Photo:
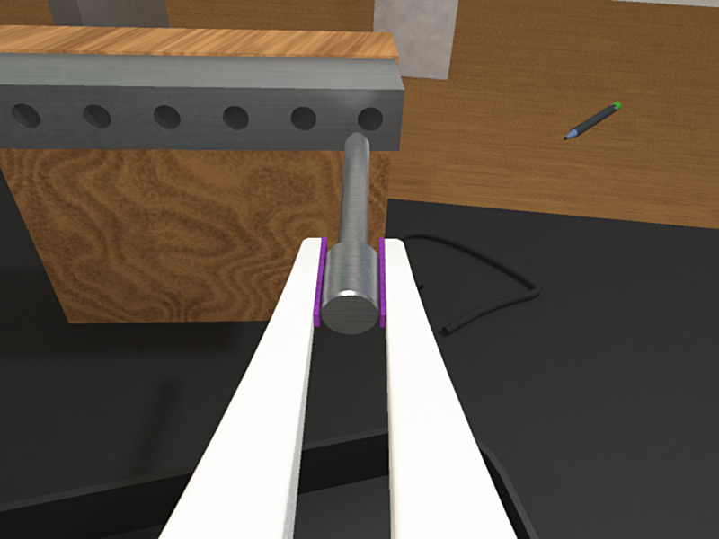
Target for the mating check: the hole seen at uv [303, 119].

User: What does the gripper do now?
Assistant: Swing the held cylinder's back end 4° right, pivoting on its tip. Shift the held cylinder 17.4 mm left and 0.8 mm to the near side. Then slide it straight in.
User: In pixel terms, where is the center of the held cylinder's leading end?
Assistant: (357, 138)
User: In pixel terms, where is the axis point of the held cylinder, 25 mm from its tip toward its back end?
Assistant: (355, 178)
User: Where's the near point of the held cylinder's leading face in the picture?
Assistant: (357, 132)
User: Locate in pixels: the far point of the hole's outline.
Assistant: (304, 130)
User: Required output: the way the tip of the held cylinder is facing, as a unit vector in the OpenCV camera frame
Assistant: [0.02, -0.64, 0.77]
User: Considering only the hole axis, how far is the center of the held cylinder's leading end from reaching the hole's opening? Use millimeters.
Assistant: 13.4 mm
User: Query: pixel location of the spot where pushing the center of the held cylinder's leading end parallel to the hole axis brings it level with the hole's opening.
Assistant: (355, 120)
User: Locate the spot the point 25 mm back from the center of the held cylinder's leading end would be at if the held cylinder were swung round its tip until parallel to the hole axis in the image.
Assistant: (361, 179)
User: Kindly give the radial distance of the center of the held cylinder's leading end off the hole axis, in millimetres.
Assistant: 17.5 mm
